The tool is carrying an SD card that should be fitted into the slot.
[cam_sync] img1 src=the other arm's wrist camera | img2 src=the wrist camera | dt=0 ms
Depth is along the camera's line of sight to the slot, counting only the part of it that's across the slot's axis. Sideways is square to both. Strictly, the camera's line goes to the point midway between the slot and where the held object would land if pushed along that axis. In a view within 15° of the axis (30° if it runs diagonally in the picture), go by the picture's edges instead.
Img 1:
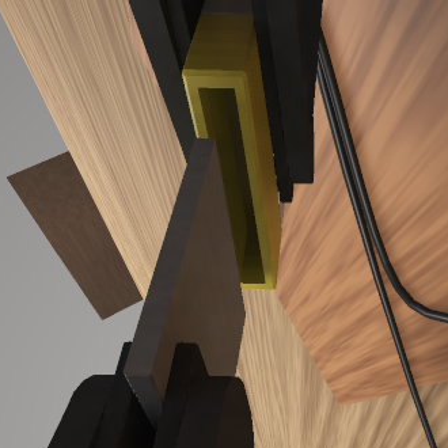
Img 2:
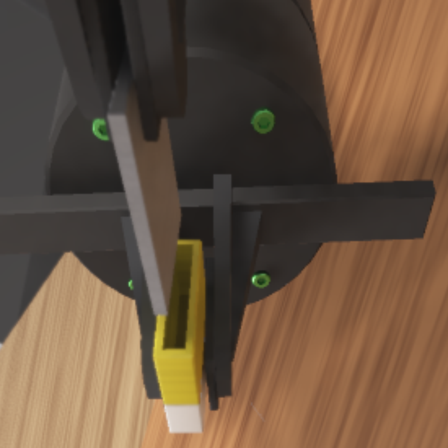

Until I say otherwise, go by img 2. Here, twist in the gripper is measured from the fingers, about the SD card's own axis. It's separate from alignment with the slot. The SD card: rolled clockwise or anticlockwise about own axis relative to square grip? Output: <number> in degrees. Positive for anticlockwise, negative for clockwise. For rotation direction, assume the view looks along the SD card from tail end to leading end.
-2
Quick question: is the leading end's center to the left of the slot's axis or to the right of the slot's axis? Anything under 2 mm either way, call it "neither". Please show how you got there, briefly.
Leading end at (168, 263), slot at (178, 294)
Gap along the axis ≈ 7.2 mm
Pushed straight in, it lands at (173, 295)
Its miss has a component of 4.9 px to the left
Scale that way ≈ 5.52 px/mm
Offset = 4.9 / 5.52 = 0.9 mm
Answer: neither
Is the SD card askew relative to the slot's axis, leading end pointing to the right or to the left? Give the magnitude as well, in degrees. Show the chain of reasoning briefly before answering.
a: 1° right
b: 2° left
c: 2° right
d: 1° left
Leading end at (168, 263)
30 mm back along its center line: (132, 72)
If it were straight, that would be at (139, 72)
The difference has a component of 6.3 px to the left
At about 7.92 px/mm, that's 6.3 / 7.92 = 0.8 mm
Its tail end leans asin(0.8 / 30) = 2° that way, so its leading end points to the right
Answer: c
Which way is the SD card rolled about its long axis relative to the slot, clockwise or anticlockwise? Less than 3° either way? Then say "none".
none
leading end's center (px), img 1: (225, 240)
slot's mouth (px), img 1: (237, 202)
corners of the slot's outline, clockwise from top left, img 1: (197, 87), (234, 88), (265, 283), (239, 283)
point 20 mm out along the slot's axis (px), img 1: (218, 311)
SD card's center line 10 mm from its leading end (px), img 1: (212, 296)
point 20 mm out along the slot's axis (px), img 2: (164, 194)
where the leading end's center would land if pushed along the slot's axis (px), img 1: (231, 204)
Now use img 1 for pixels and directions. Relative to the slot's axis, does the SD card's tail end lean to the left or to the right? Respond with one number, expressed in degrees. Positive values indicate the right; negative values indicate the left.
-1
